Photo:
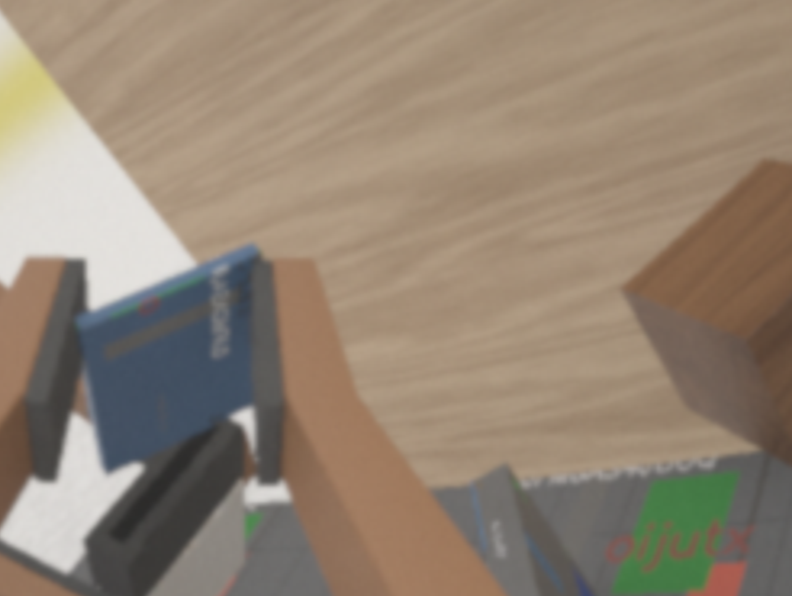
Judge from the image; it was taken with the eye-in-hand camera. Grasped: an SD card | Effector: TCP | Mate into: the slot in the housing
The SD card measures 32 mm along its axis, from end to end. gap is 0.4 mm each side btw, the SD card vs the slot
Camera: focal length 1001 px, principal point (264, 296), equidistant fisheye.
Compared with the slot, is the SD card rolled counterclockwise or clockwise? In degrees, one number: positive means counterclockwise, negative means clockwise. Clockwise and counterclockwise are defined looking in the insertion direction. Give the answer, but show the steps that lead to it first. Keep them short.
Across its leading end, its midline runs from (103, 471) to (252, 400)
Matched to the slot, that would run from (128, 497) to (225, 378)
So it's rolled about 27° clockwise
Final answer: -27

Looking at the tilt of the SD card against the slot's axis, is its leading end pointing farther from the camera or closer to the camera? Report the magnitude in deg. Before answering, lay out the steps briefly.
If it were straight, the SD card would be seen about 38° from end-on
It's seen about 33° from end-on
Its back end leans 38 - 33 = 5° closer to the camera, so its leading end points farther from the camera
Final answer: 5 deg farther

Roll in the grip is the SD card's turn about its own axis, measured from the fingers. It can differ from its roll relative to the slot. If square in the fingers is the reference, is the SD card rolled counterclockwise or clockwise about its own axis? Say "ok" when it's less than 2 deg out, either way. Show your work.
Across its leading end, its midline runs from (103, 471) to (252, 400)
Square in the fingers, that would run from (94, 434) to (264, 435)
So it's rolled about 30° counterclockwise
Final answer: counterclockwise

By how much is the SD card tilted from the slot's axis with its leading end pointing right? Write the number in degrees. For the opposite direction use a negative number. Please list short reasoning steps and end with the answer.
Leading end at (179, 435)
30 mm back along its center line: (169, 295)
If it were straight, that would be at (166, 280)
The difference has a component of 1.6 px right
At about 8.47 px/mm, that's 1.6 / 8.47 = 0.2 mm
Its back end leans asin(0.2 / 30) = 0° that way
Final answer: 0

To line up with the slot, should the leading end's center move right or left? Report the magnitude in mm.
2.5 mm left

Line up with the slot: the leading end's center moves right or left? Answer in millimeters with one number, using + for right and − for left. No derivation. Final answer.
-2.5

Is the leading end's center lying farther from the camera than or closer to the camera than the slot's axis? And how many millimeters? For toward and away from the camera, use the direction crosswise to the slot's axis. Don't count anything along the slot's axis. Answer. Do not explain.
1.1 mm farther

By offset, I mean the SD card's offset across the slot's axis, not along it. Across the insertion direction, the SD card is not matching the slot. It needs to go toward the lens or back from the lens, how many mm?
Toward the lens, 1.1 mm.
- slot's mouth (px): (165, 478)
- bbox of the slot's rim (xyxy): [106, 419, 220, 543]
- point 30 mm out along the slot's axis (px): (151, 337)
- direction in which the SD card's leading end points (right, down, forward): [-0.03, 0.66, 0.75]

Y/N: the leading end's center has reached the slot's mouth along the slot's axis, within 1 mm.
no
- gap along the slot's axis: 8.5 mm
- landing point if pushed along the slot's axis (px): (182, 470)
